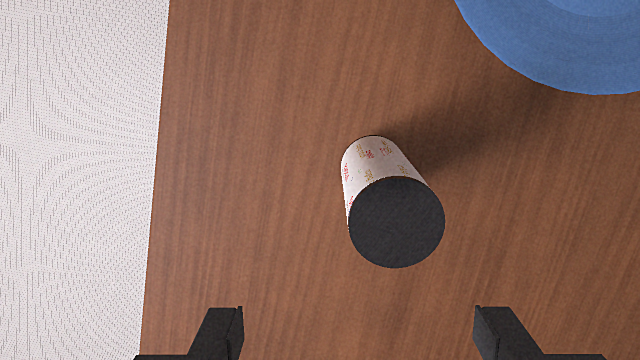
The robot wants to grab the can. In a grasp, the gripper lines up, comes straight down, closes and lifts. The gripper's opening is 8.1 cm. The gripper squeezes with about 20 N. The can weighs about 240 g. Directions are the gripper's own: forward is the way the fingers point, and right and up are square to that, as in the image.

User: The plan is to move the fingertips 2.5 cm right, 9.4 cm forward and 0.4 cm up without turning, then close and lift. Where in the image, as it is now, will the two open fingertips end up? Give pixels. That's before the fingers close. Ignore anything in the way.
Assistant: (319, 217) and (464, 216)

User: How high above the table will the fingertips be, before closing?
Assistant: 12.8 cm

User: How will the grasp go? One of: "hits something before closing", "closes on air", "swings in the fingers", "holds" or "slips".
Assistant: holds
